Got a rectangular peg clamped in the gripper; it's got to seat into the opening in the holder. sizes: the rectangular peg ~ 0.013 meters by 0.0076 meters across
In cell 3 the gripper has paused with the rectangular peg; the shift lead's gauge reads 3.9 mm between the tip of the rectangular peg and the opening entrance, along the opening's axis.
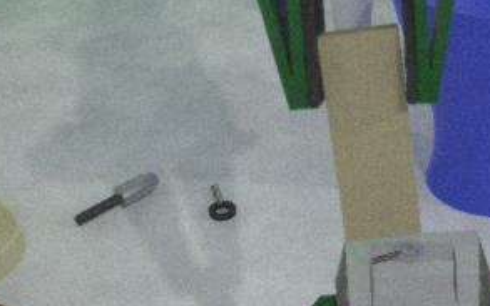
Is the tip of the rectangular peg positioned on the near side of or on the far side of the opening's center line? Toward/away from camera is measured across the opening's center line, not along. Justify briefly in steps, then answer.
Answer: Tip at [384, 229], opening at [412, 251]
Gap along the axis ≈ 3.9 mm
Pushed straight in, it lands at [385, 250]
Its miss has a component of 2.8 px to the far side
Scale that way ≈ 2.04 px/mm
Offset = 2.8 / 2.04 = 1.4 mm
Answer: far side

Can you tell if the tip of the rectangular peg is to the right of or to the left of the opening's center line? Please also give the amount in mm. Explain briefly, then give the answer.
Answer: Tip at [384, 229], opening at [412, 251]
Gap along the axis ≈ 3.9 mm
Pushed straight in, it lands at [385, 250]
Its miss has a component of 27.2 px left
Scale that way ≈ 5.67 px/mm
Offset = 27.2 / 5.67 = 4.8 mm
Answer: left, 4.8 mm

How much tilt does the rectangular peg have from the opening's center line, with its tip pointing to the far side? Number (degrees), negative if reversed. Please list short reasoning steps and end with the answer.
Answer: If it were straight, the rectangular peg would be seen about 71° from end-on
It's seen about 68° from end-on
Its back end leans 71 - 68 = 3° to the near side, so its tip points to the far side
Answer: 3

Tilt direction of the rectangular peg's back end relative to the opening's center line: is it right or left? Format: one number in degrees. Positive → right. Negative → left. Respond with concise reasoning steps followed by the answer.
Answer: Tip at [384, 229]
30 mm back along its center line: [362, 60]
If it were straight, that would be at [375, 58]
The difference has a component of 12.6 px left
At about 6.03 px/mm, that's 12.6 / 6.03 = 2.1 mm
Its back end leans asin(2.1 / 30) = 4° that way, so its tip points right
Answer: -4
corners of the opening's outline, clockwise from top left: [371, 243], [452, 240], [456, 259], [369, 263]
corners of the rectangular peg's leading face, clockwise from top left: [349, 224], [420, 217], [421, 233], [346, 241]
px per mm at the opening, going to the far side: 2.1
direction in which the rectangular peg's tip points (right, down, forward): [0.13, 0.96, 0.23]
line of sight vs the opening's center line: 69°
